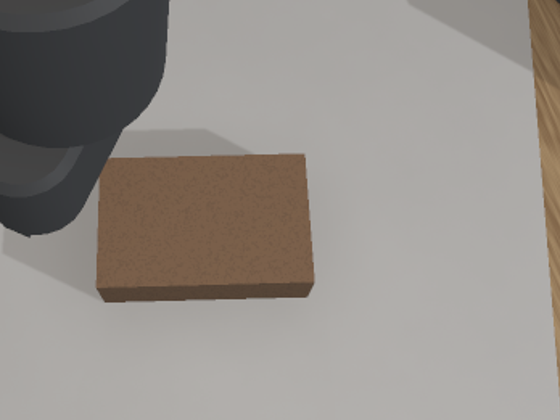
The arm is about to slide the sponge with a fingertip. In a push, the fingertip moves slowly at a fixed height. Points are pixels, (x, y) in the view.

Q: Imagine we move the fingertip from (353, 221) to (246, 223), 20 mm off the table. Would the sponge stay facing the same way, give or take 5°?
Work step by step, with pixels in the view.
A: In the view, it goes mostly left.
The center of mass is at (204, 228).
The push's line passes through the center of mass.
Pushing left, through the center of mass, slides it with almost no turn.
Answer: Yes.
